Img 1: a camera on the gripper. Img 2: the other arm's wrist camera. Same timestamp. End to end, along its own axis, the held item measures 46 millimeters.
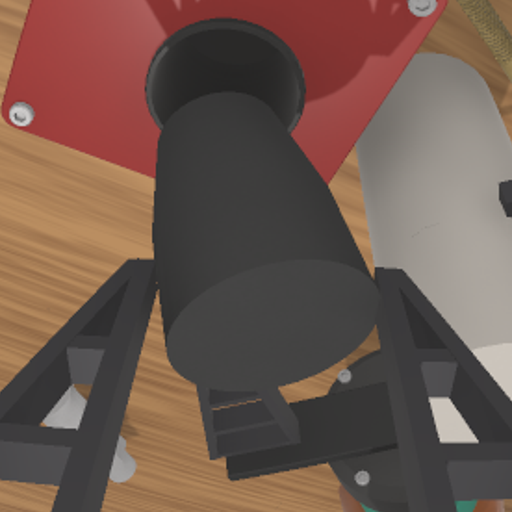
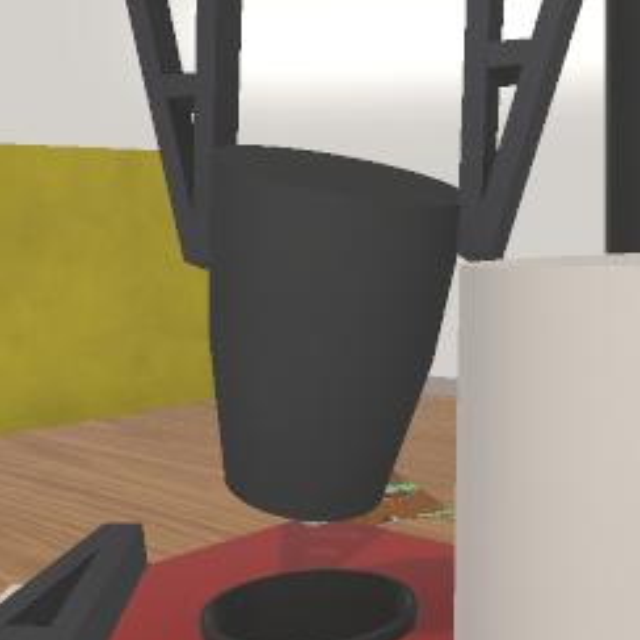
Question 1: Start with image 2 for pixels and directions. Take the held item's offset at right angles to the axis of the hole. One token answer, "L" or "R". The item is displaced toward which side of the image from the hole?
R
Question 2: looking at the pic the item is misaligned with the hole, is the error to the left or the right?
to the right
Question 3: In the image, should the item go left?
Yes
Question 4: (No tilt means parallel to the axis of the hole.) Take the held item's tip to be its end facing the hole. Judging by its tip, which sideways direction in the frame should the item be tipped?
Right
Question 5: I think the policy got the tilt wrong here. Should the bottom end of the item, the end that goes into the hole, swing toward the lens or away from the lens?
toward
